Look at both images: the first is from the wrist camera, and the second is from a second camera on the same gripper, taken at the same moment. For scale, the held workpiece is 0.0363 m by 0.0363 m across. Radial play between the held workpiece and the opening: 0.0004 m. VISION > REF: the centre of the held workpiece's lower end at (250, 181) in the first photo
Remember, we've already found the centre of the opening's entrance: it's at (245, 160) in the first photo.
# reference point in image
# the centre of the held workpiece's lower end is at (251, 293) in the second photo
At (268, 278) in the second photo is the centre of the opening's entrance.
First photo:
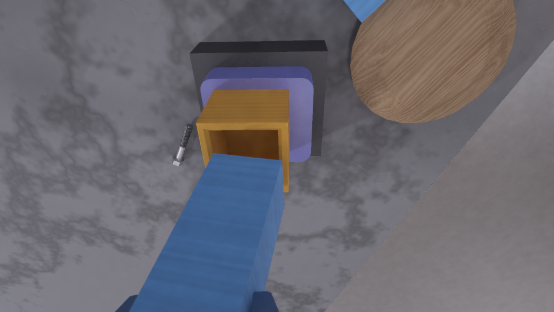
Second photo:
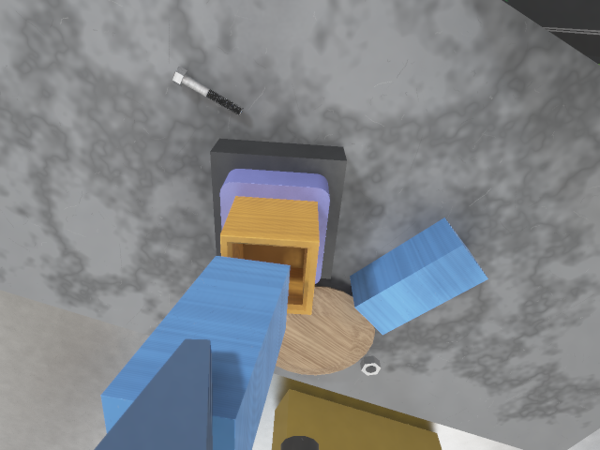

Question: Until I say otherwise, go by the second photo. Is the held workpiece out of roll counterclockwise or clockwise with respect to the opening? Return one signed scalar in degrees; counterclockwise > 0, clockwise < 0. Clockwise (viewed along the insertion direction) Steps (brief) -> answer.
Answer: Across its tip, its midline runs from (216, 288) to (287, 298)
Matched to the opening, that would run from (216, 288) to (287, 298)
So it's rolled about 0°
Answer: 0
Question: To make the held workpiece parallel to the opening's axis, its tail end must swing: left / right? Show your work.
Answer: Tip at (251, 293)
50 mm back along its center line: (216, 364)
If it were straight, that would be at (233, 382)
The difference has a component of 19.8 px left
At about 2.72 px/mm, that's 19.8 / 2.72 = 7.3 mm
Its tail end leans asin(7.3 / 50) = 8° that way, so its tip points right
Answer: Right
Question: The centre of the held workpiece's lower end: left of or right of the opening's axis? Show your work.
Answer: Tip at (251, 293), opening at (268, 278)
Gap along the axis ≈ 8.6 mm
Pushed straight in, it lands at (253, 282)
Its miss has a component of 13.7 px left
Scale that way ≈ 1.96 px/mm
Offset = 13.7 / 1.96 = 7.0 mm
Answer: Left
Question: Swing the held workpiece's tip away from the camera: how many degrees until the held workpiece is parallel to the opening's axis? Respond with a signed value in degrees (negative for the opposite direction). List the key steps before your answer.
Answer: Tip at (251, 293)
50 mm back along its center line: (216, 364)
If it were straight, that would be at (233, 382)
The difference has a component of 12.9 px closer to the camera
At about 1.75 px/mm, that's 12.9 / 1.75 = 7.4 mm
Its tail end leans asin(7.4 / 50) = 9° that way, so its tip points farther from the camera
Answer: -9
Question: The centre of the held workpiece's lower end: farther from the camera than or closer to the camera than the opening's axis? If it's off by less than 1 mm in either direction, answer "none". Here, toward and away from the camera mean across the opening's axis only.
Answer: Farther
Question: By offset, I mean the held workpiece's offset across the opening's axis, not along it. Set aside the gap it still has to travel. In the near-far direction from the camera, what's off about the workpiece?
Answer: It's too far from the camera.
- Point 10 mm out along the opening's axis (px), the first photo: (243, 171)
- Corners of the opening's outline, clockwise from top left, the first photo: (207, 132), (277, 131), (279, 186), (217, 185)
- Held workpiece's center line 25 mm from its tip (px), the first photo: (237, 218)
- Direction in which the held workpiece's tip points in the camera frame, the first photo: [0.20, -0.67, 0.71]
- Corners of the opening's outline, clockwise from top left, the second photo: (231, 245), (307, 250), (302, 307), (233, 303)
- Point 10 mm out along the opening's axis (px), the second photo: (266, 291)
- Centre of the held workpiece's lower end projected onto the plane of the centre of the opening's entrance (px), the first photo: (252, 171)
